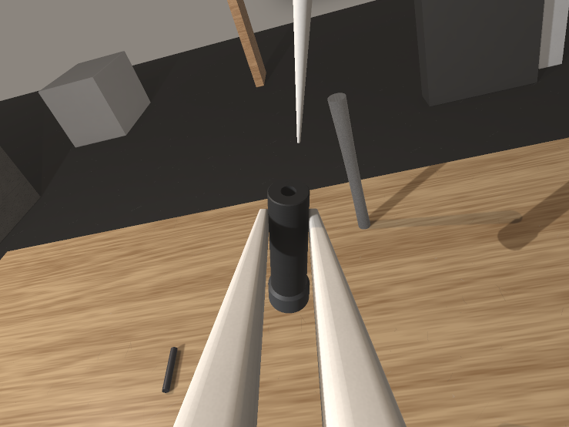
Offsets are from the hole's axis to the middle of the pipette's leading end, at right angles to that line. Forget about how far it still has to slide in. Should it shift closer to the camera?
No
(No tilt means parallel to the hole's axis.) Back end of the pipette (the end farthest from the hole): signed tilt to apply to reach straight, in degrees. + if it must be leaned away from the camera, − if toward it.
4°
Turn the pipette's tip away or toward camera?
toward
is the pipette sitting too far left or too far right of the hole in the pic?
too far right
